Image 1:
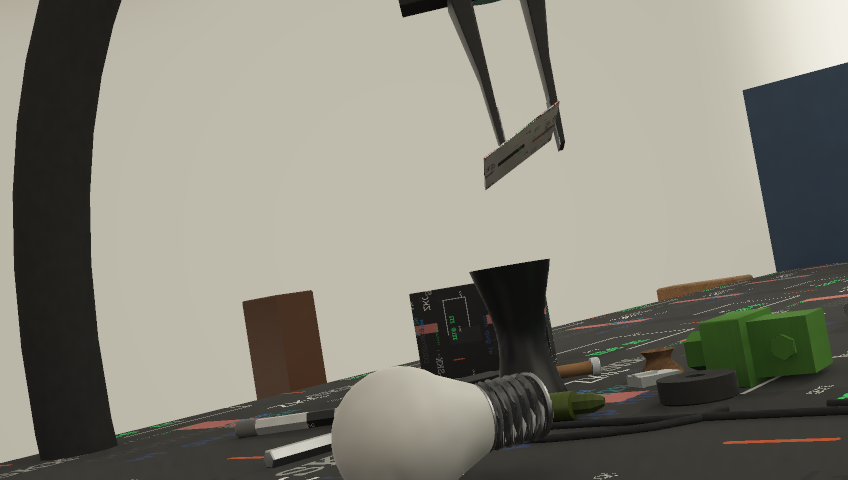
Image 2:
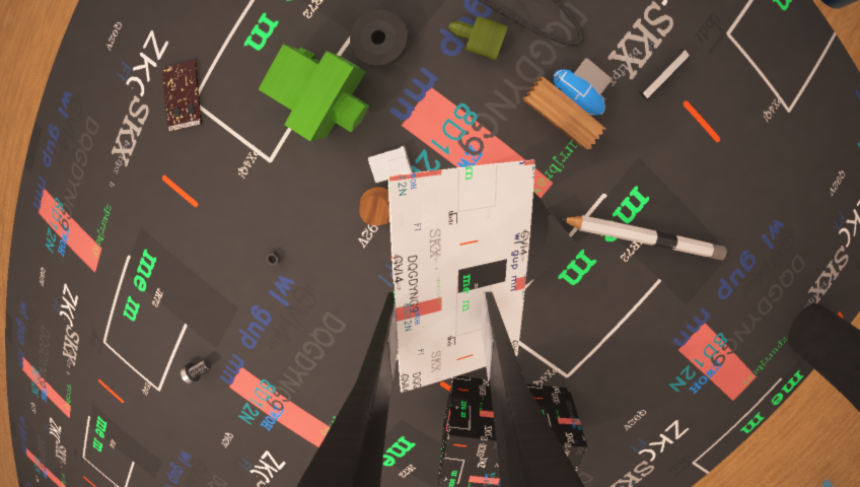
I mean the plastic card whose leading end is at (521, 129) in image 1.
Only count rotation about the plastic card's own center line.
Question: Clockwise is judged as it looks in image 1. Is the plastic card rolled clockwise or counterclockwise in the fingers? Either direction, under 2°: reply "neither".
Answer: Counterclockwise
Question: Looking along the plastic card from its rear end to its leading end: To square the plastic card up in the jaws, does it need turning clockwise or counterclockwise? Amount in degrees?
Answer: Counterclockwise, 25°
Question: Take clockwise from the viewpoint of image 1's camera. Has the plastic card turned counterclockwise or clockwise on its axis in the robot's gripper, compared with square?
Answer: Counterclockwise
